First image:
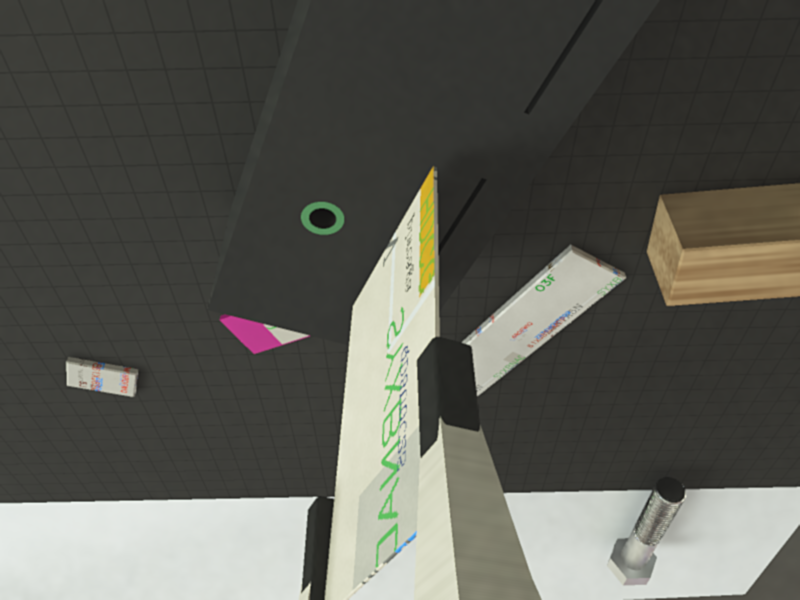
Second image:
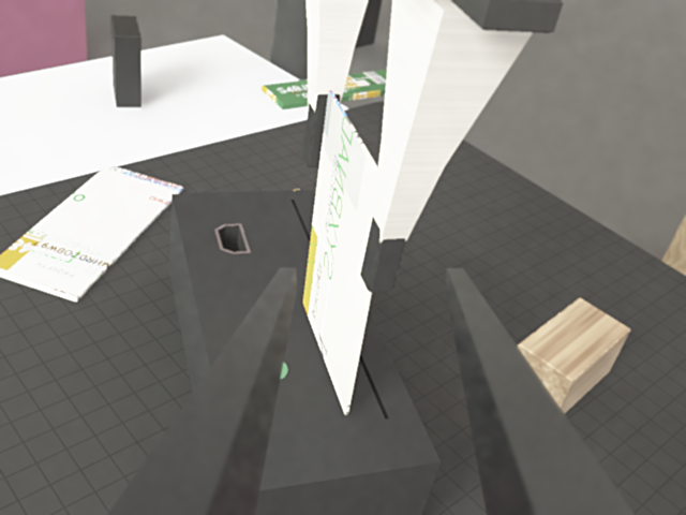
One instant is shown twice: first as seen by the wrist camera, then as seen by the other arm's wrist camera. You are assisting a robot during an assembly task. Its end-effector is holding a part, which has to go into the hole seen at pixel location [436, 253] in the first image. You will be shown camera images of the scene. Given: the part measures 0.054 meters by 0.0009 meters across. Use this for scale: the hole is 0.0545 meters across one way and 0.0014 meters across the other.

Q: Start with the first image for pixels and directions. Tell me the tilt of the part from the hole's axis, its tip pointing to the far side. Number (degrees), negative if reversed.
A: 0
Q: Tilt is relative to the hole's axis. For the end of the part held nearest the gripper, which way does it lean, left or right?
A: left
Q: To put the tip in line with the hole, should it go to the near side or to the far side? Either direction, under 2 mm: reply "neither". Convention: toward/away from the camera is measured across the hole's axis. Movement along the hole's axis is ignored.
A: far side
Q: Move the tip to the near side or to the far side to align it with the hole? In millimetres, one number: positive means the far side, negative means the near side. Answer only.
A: 7
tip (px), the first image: (390, 243)
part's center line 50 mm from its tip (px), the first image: (382, 404)
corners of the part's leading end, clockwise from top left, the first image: (430, 170), (434, 171), (357, 303), (354, 302)
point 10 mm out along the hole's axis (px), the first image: (438, 279)
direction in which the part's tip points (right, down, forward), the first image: [0.03, -0.74, 0.67]
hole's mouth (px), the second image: (361, 359)
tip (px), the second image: (323, 354)
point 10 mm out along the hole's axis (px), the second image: (366, 338)
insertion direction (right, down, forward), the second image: [-0.15, 0.79, 0.59]
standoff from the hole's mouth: 3 mm
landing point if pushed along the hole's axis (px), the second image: (322, 360)
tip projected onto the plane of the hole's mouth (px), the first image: (390, 235)
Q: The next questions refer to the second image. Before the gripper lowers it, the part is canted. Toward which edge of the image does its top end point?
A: Left
